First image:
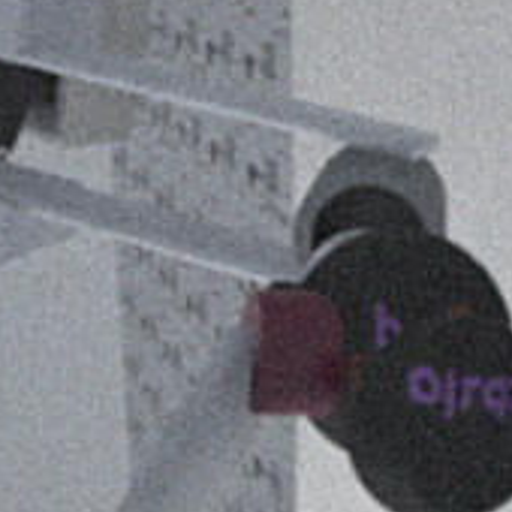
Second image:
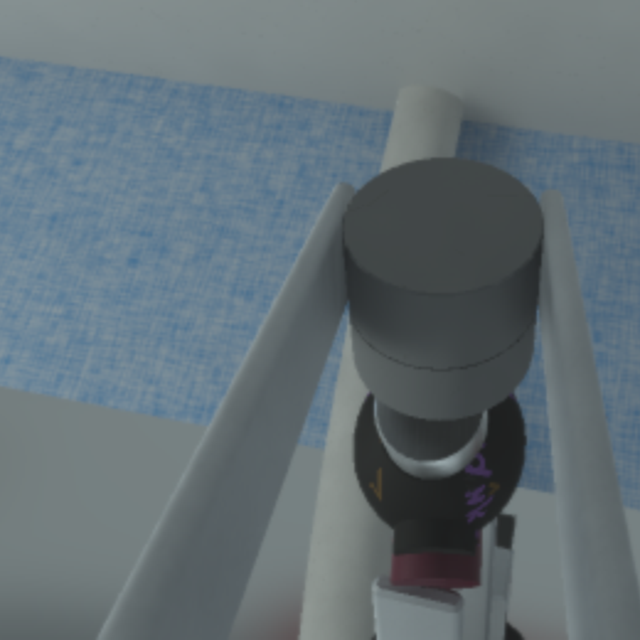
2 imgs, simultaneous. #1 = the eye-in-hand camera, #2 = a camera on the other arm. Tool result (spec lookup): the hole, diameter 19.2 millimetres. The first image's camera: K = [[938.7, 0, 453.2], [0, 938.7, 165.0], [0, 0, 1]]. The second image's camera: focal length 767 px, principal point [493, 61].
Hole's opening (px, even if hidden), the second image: [444, 340]
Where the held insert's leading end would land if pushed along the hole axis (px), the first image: [366, 252]
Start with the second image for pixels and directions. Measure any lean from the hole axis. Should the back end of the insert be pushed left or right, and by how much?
Left, 4°
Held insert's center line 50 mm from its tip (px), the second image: [448, 474]
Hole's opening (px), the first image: [368, 241]
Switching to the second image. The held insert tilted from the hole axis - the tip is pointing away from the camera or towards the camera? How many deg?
Towards, 20°
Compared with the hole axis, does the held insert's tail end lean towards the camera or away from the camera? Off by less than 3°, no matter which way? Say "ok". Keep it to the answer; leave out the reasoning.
Away
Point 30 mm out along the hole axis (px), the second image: [444, 460]
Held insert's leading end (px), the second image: [430, 402]
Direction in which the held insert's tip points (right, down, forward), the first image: [-0.34, -0.24, 0.91]
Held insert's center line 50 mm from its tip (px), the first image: [467, 442]
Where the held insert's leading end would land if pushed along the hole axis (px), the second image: [429, 340]
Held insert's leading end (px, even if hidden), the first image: [357, 282]
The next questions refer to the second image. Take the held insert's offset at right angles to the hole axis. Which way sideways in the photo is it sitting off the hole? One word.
left
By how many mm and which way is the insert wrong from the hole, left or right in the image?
2.2 mm left
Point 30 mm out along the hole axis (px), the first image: [349, 306]
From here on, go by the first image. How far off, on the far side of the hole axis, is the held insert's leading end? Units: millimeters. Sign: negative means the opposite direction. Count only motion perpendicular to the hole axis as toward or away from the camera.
2.2
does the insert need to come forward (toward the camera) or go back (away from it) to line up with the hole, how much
forward, 2.2 mm
